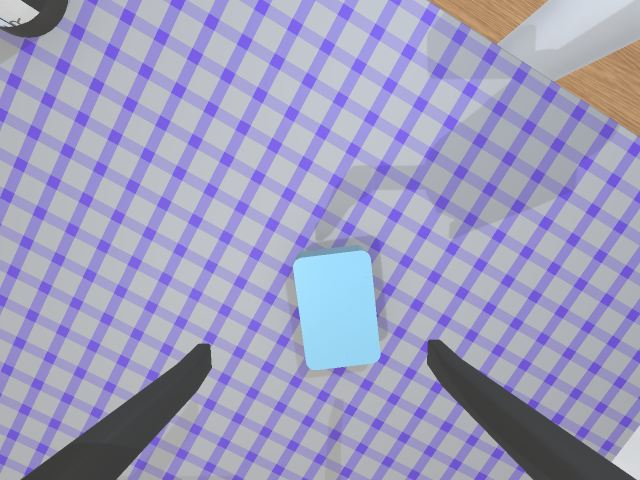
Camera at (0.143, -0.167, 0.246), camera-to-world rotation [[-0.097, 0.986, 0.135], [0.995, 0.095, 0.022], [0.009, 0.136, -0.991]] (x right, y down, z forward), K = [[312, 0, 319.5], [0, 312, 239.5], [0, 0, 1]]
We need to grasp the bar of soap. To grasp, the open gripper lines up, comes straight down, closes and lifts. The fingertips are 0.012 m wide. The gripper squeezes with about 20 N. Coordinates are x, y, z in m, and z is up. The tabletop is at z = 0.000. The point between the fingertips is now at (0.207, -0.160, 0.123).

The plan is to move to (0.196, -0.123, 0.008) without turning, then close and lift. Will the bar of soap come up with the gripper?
No

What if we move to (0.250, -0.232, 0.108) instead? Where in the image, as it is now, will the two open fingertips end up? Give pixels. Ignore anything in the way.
(66, 411) and (255, 408)

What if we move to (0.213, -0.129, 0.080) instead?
(292, 331) and (453, 328)
